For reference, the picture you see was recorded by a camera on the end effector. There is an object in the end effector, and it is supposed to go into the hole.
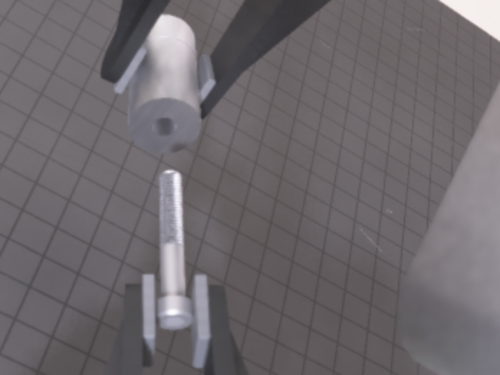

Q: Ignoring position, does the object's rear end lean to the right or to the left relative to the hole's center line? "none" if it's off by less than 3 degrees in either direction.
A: none

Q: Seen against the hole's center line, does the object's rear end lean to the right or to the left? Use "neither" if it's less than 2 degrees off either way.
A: neither

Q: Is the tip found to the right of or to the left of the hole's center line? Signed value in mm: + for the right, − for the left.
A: 1

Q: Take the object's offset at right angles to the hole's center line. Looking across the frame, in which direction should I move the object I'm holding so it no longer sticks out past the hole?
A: To the left.

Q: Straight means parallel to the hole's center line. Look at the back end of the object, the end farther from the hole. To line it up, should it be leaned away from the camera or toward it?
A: Toward it

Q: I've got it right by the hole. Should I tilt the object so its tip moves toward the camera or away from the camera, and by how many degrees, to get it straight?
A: Tip away from the camera, 6°

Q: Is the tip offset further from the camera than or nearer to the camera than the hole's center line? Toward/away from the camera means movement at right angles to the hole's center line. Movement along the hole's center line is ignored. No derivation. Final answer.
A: nearer

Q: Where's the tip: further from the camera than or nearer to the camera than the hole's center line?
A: nearer

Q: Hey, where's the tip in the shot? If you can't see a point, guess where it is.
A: (170, 177)

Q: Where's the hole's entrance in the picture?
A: (164, 126)

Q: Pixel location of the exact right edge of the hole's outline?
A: (176, 126)

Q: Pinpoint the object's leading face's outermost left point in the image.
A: (159, 177)

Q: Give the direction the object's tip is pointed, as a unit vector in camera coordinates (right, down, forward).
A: [0.01, -0.88, 0.47]

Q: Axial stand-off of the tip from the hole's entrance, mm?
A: 24 mm

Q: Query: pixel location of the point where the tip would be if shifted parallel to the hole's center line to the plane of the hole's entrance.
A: (167, 102)

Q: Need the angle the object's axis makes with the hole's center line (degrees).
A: 6 degrees

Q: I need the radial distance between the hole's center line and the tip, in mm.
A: 8 mm
